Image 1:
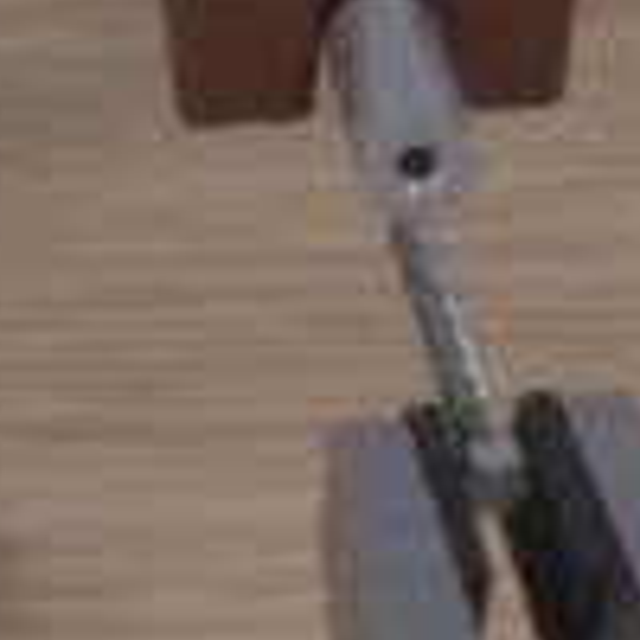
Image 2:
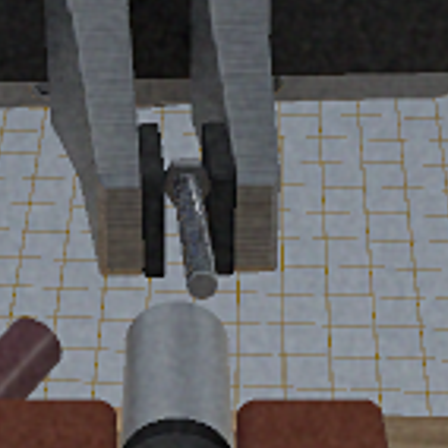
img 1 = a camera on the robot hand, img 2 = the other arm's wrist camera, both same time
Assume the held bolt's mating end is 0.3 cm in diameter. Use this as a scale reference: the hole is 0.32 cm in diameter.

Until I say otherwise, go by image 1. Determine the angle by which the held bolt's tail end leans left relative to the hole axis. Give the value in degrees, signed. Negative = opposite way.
-2
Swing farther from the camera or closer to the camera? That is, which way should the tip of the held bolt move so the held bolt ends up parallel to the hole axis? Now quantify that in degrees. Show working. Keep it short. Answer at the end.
Tip at (407, 225)
20 mm back along its center line: (475, 431)
If it were straight, that would be at (460, 416)
The difference has a component of 20.2 px farther from the camera
At about 11.52 px/mm, that's 20.2 / 11.52 = 1.8 mm
Its tail end leans asin(1.8 / 20) = 5° that way, so its tip points closer to the camera
Answer: 5 degrees farther
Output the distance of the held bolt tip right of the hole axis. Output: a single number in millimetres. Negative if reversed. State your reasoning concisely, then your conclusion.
Tip at (407, 225), hole at (419, 169)
Gap along the axis ≈ 8.1 mm
Pushed straight in, it lands at (388, 158)
Its miss has a component of 27.3 px left
Scale that way ≈ 13.91 px/mm
Offset = 27.3 / 13.91 = 2.0 mm
Answer: -2.0
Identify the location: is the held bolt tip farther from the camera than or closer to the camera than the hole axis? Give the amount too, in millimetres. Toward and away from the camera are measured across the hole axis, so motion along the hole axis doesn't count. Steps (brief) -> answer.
Image 1: tip at (407, 225), hole at (419, 169)
Image 2: tip at (202, 286), hole at (176, 345)
Let g be the gap along the axis, d the offset away from image 1's camera, and s the offset to the right in image 1
s ≈ -2.0 mm
In image 1 it looks 3.5 mm out along the axis: 0.6 g + 0.8 d + 0.01 s = 3.5
In image 2 it looks 5.5 mm out along the axis: 0.56 g - 0.8 d + 0.24 s = 5.5
Solving: g = 8.2 mm, d = -1.7 mm
Answer: 1.7 mm closer
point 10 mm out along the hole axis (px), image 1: (444, 253)
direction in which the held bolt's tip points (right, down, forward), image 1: [-0.08, -0.51, 0.86]
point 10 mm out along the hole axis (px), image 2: (176, 286)
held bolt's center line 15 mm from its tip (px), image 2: (191, 218)
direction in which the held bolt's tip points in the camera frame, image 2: [0.06, 0.57, -0.82]
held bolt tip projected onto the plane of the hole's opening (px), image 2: (203, 334)
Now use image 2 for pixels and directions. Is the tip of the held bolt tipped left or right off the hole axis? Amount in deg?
3 degrees right
